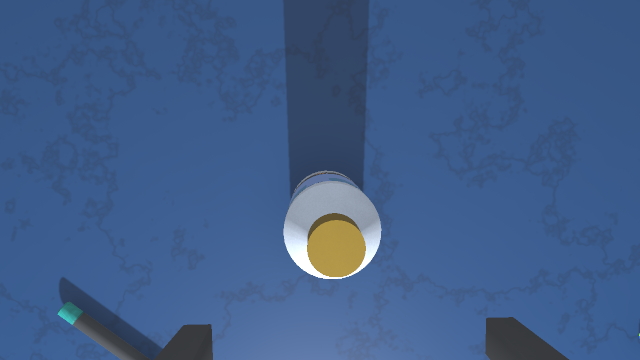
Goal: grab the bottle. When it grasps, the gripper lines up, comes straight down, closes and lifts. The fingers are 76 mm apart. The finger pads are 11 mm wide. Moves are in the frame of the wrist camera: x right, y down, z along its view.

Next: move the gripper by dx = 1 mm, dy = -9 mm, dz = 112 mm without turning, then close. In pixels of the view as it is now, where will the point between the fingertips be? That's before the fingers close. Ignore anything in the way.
(337, 244)

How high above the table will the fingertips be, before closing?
94 mm

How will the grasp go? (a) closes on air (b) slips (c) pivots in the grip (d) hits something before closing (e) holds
e

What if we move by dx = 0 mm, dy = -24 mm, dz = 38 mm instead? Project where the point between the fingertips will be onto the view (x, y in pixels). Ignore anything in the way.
(342, 236)

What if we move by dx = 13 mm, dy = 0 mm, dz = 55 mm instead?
(372, 288)

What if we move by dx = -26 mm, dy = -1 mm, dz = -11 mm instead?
(248, 349)

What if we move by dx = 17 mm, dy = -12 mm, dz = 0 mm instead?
(410, 294)

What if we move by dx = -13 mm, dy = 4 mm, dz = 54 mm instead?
(308, 298)

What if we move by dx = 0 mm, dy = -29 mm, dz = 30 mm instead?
(343, 223)
